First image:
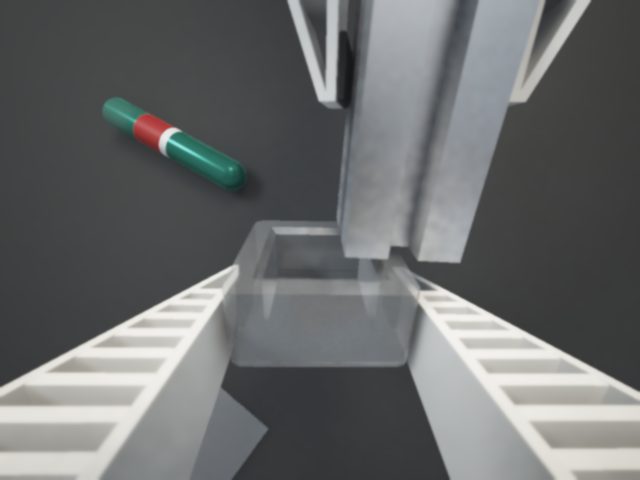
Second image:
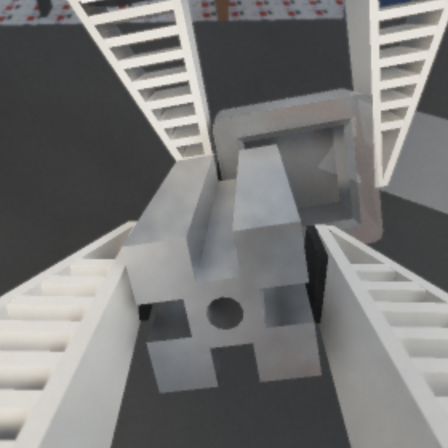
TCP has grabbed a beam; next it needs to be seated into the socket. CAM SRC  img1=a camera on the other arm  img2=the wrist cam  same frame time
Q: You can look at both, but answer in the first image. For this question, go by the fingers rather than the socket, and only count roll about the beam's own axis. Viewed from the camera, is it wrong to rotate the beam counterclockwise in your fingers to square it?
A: Yes
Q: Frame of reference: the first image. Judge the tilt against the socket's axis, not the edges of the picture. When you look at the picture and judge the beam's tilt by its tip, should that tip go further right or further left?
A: The tip should go further right.
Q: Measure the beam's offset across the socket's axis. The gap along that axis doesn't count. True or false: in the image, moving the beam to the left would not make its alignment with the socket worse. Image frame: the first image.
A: True
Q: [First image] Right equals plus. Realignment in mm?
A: -20.6 mm
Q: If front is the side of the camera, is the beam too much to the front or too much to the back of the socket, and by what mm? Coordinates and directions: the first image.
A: Too much to the back, 4.0 mm.
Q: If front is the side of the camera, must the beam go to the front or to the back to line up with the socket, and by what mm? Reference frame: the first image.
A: To the front, 4.0 mm.
